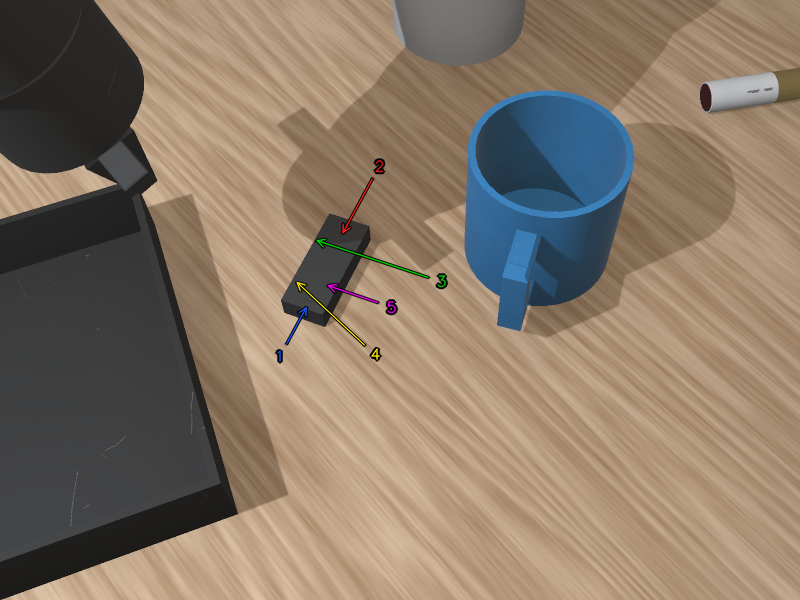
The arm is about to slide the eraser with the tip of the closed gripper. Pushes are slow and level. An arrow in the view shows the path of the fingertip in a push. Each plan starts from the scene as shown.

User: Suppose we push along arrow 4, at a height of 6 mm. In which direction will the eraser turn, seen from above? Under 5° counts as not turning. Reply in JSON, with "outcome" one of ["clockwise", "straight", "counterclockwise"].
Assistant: {"outcome": "clockwise"}

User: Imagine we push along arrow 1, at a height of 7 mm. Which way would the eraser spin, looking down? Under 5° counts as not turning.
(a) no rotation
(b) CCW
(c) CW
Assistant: a

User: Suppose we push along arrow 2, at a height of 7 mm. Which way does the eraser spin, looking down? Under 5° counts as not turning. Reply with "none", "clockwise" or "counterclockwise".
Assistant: none
